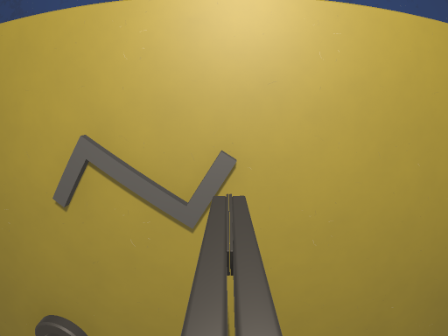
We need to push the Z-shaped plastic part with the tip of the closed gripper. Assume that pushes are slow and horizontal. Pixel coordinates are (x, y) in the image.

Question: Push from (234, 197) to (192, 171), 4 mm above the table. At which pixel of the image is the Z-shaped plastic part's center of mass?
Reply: (135, 181)

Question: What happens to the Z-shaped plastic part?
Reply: It slides, and turns counterclockwise by about 10° (seen from above).
